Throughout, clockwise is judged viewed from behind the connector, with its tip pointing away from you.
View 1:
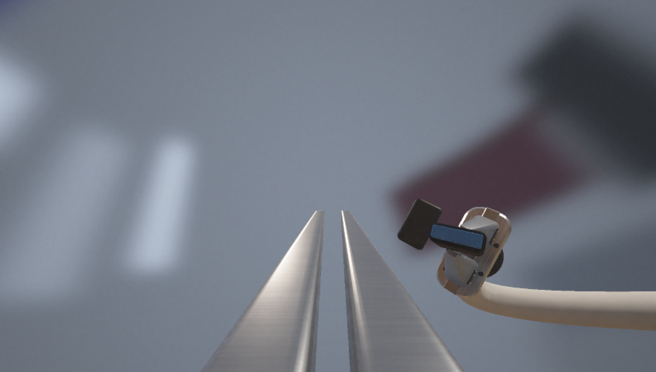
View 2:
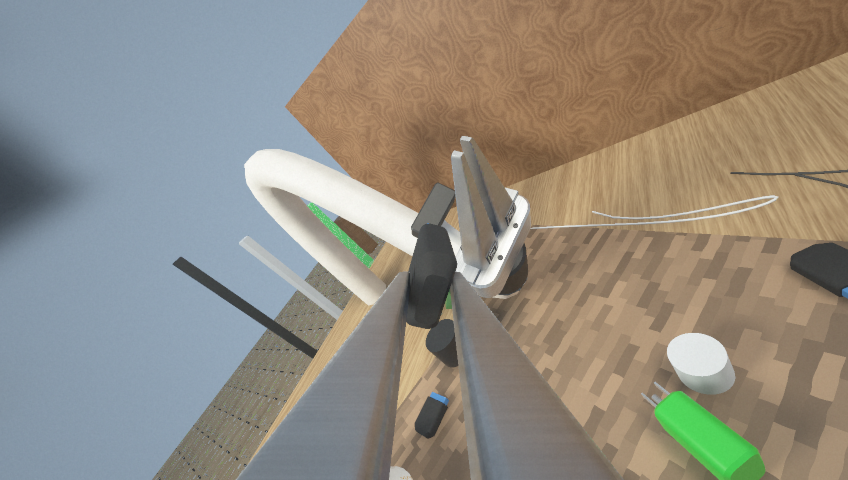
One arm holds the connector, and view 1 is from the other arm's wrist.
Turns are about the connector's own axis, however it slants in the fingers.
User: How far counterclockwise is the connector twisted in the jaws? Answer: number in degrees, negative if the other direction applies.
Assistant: -15.6
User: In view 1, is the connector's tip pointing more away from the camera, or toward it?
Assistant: toward
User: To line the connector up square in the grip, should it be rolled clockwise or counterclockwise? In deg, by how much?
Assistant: 15.6° counterclockwise
